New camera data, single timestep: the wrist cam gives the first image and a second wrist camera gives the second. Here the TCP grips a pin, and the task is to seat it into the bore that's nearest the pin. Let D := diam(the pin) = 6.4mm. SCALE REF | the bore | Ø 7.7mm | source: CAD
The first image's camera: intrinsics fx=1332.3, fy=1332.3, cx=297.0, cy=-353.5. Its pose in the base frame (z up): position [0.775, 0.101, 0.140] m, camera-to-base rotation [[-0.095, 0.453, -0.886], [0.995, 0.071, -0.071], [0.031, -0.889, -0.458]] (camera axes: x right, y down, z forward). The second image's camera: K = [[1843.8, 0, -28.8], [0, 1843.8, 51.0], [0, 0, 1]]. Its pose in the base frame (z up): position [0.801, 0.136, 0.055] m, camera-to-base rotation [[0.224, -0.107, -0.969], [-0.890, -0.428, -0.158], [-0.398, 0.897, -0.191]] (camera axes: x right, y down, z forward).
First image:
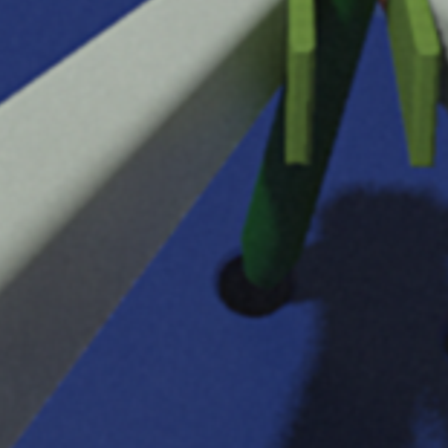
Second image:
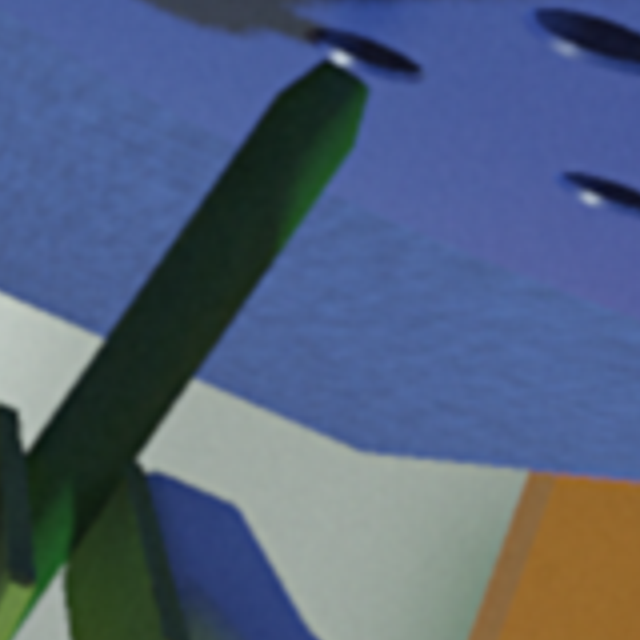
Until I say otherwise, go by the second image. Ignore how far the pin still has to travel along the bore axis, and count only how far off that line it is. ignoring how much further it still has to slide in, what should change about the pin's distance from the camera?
make it farther
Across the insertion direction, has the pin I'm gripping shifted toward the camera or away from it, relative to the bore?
It has shifted toward the camera.
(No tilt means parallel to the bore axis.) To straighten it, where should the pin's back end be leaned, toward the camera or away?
It should be leaned toward the camera.
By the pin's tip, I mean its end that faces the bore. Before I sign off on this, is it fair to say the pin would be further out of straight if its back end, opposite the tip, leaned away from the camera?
Yes
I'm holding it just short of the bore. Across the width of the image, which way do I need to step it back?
To the right.
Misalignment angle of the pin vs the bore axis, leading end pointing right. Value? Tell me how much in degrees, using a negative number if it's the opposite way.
13
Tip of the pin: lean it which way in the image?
Left
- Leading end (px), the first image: (263, 272)
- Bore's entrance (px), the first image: (255, 280)
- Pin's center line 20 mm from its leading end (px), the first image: (309, 113)
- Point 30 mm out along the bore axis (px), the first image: (260, 59)
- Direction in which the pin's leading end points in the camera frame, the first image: [-0.23, 0.91, 0.34]
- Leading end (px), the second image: (347, 74)
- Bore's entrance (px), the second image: (364, 55)
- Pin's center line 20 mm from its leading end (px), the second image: (178, 317)
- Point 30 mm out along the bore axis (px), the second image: (200, 469)
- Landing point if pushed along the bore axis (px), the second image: (357, 49)
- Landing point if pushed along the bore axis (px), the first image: (263, 284)
